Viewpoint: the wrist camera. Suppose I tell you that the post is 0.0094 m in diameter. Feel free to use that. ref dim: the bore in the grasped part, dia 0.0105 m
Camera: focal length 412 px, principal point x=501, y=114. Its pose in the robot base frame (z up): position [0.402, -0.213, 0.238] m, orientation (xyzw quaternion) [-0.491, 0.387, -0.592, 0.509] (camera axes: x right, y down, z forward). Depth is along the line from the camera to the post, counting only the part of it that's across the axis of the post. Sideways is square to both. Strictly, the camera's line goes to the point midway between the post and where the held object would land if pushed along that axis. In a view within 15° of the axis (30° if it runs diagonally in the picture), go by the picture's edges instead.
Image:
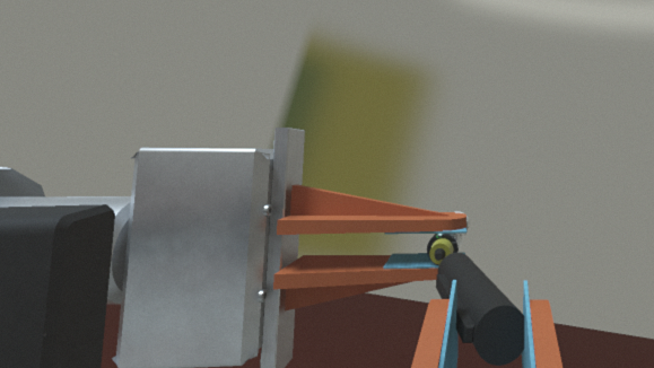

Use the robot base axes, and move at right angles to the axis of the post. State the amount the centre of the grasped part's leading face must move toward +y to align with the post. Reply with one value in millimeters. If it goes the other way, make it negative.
8.5

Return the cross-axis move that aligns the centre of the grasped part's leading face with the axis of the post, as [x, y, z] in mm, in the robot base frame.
[-0.3, 8.5, 0.6]

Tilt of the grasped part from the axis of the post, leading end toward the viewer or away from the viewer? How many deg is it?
7.6° away

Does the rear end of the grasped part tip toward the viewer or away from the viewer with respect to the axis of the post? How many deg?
7.6° toward

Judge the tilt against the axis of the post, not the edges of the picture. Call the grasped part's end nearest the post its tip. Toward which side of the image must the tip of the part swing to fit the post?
Right

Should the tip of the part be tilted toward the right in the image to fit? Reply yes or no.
yes

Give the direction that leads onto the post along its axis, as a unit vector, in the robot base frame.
[0.99, 0.03, 0.12]

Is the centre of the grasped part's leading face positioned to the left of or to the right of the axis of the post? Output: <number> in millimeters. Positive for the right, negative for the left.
8.4
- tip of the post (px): x=438, y=256
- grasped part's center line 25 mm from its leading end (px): x=471, y=292
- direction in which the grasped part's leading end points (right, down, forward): [-0.30, 0.10, 0.95]
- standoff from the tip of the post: 12.1 mm
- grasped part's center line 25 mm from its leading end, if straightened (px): x=447, y=294
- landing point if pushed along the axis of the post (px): x=458, y=262
